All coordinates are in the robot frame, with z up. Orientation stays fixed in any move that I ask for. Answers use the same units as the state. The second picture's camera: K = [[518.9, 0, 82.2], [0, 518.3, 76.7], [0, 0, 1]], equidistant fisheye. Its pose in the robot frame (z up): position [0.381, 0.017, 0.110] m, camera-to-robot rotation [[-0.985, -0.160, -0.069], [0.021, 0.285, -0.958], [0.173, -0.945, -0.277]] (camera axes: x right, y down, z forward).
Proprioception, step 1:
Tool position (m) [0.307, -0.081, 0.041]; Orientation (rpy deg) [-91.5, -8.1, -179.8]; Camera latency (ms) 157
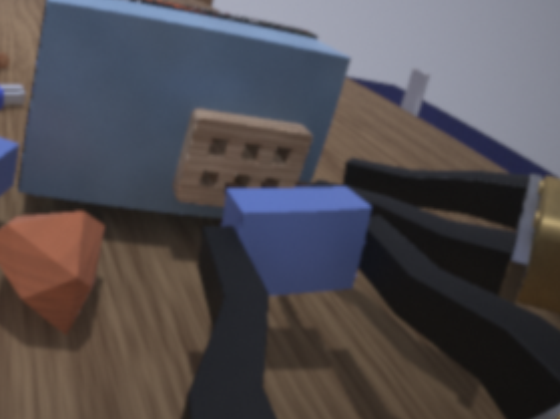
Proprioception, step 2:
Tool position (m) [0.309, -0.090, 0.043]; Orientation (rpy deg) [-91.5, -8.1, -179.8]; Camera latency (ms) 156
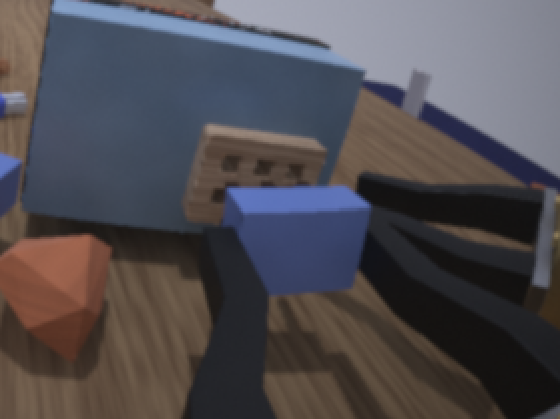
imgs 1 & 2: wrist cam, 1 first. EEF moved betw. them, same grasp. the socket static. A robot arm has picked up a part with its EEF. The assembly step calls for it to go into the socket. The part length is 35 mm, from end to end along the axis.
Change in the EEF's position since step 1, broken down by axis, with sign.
[0.002, -0.009, 0.002]

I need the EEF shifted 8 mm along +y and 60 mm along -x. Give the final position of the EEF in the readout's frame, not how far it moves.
[0.249, -0.082, 0.043]
